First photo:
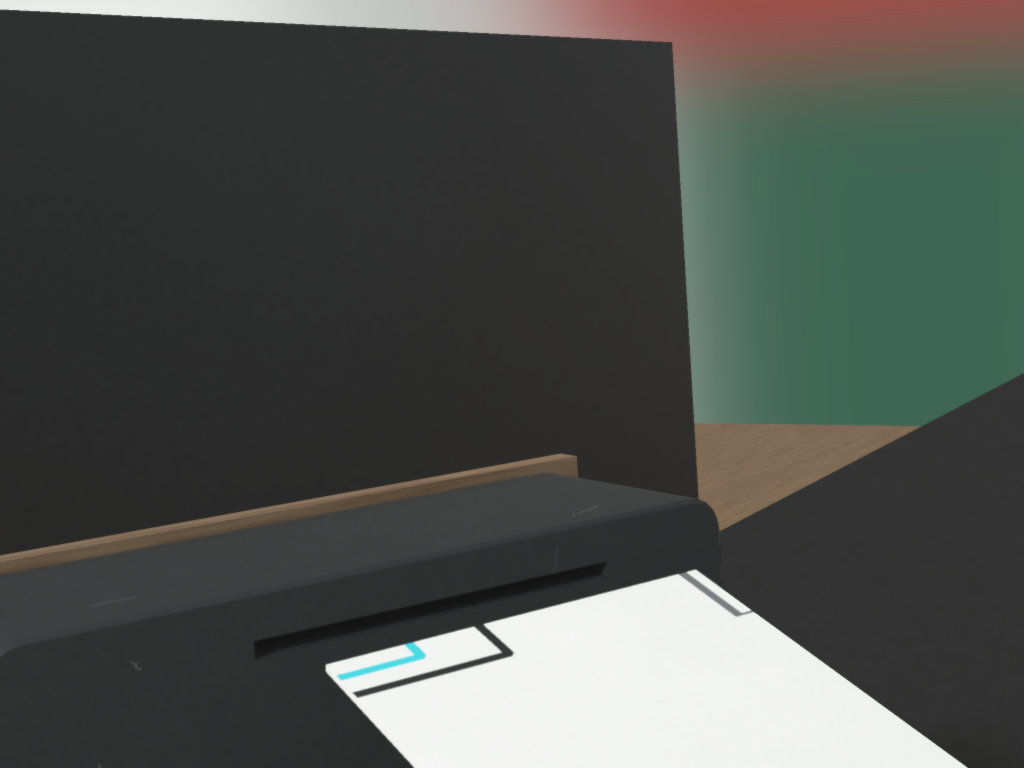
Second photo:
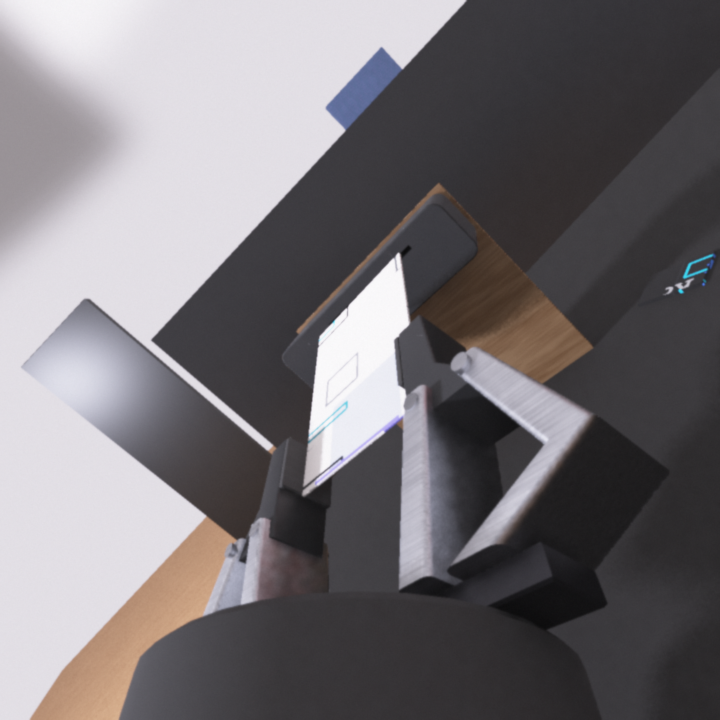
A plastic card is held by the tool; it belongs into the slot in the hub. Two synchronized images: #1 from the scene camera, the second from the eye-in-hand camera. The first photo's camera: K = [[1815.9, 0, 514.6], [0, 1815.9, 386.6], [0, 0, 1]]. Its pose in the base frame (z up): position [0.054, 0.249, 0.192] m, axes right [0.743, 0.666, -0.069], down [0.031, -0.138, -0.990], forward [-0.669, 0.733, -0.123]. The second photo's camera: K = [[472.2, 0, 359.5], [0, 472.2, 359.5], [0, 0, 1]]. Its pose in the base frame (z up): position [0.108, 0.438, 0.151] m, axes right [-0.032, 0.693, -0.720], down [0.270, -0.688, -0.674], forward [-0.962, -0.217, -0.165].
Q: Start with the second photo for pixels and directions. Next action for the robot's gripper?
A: Tilt the plastic card's tail end 11 degrees to the left and 13 degrees toward the top of the picture, pivoting on its tip. Twist it 2 degrees clockwise, as seen from its tail end. Move the plastic card 1 mm to the right and 1 mm toward the bottom of the picture. Then push it straight in.
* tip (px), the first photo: [521, 616]
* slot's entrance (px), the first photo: [442, 607]
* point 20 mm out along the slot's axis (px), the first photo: [528, 633]
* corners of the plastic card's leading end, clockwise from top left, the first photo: [336, 661], [686, 571], [685, 577], [335, 667]
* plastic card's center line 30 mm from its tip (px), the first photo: [662, 739]
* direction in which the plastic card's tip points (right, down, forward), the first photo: [-0.52, -0.36, 0.77]
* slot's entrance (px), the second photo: [368, 288]
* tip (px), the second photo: [357, 298]
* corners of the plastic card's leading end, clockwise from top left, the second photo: [396, 255], [398, 256], [323, 335], [321, 334]
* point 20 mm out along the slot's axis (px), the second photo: [359, 302]
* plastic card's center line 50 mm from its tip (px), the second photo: [357, 373]
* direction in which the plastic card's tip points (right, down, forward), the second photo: [0.00, -0.63, 0.78]
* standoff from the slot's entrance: 18 mm
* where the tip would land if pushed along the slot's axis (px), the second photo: [365, 285]
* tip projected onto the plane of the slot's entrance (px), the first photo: [442, 593]
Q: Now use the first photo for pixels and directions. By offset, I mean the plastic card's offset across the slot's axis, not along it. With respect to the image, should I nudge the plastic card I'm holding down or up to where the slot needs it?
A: down
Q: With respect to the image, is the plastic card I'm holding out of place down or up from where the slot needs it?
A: up
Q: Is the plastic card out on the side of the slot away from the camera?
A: No
